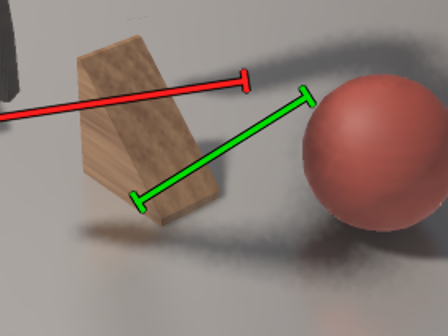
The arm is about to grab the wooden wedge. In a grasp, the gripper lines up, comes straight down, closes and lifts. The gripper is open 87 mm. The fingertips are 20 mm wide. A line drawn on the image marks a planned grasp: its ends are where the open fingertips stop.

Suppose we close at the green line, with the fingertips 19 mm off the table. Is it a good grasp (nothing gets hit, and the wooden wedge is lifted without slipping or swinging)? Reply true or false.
false
